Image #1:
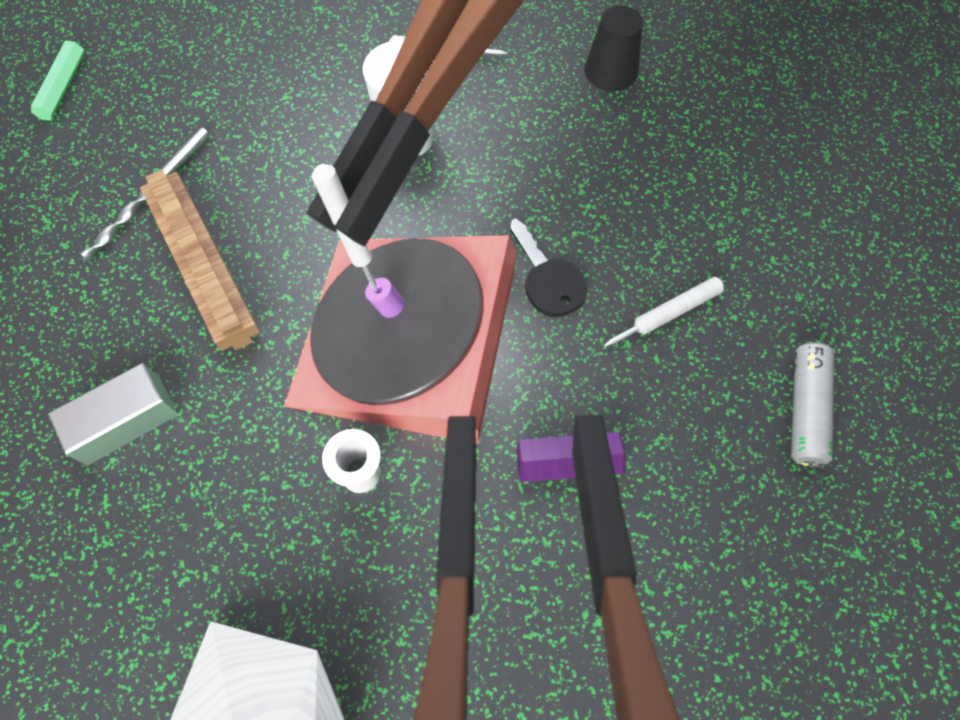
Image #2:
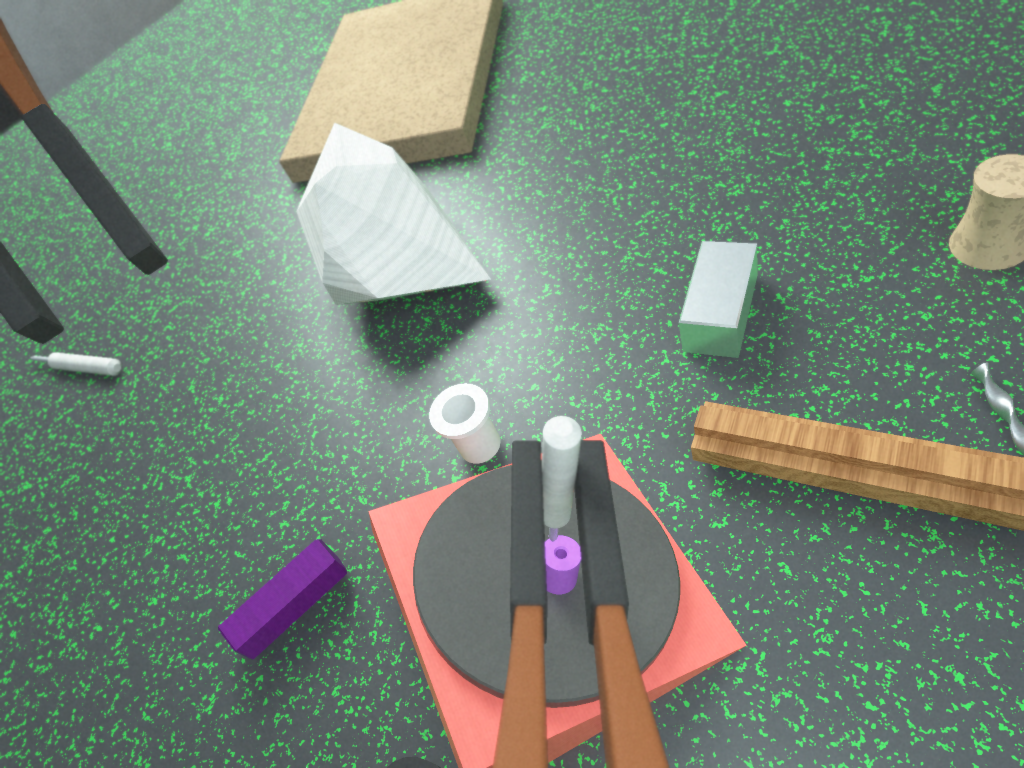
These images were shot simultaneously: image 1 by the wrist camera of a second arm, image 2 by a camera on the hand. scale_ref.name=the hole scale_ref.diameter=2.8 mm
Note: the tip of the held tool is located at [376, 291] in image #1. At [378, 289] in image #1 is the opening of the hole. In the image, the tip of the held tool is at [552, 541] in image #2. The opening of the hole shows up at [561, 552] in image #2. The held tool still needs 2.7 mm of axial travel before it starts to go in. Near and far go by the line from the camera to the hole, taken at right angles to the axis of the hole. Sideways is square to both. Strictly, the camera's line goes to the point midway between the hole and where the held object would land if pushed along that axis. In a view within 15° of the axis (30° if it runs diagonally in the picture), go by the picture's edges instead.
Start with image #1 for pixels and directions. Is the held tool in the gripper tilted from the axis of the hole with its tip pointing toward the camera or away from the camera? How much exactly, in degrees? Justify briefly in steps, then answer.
If it were straight, the held tool would be seen about 42° from end-on
It's seen about 44° from end-on
Its back end leans 44 - 42 = 2° away from the camera, so its tip points toward the camera
So: Toward, 2°
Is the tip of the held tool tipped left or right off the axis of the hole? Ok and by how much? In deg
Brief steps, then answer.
Tip at [376, 291]
50 mm back along its center line: [327, 181]
If it were straight, that would be at [300, 202]
The difference has a component of 33.1 px right
At about 3.41 px/mm, that's 33.1 / 3.41 = 9.7 mm
Its back end leans asin(9.7 / 50) = 11° that way, so its tip points left
So: Left, 11°
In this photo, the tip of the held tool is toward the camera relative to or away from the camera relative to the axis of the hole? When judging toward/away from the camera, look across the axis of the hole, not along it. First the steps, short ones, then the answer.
Image #1: tip at [376, 291], hole at [378, 289]
Image #2: tip at [552, 541], hole at [561, 552]
Let g be the gap along the axis, d the offset away from image #1's camera, and s the offset to the right in image #1
s ≈ -0.7 mm
In image #1 it looks -0.1 mm out along the axis: 0.67 g + 0.74 d = -0.1
In image #2 it looks -2.5 mm across the axis (right is positive): 0.99 d - 0.13 s = -2.5
Solving: g = 2.7 mm, d = -2.6 mm
So: Toward
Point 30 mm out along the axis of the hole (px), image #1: [336, 240]
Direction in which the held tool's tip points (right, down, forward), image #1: [0.18, 0.57, 0.81]
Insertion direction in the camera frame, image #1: [0.32, 0.44, 0.84]
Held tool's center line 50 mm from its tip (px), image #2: [561, 441]
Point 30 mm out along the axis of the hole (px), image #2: [572, 478]
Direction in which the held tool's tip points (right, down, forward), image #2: [0.01, 0.55, 0.83]
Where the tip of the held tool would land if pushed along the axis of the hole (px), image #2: [551, 547]
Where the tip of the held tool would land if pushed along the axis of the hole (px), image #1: [380, 295]
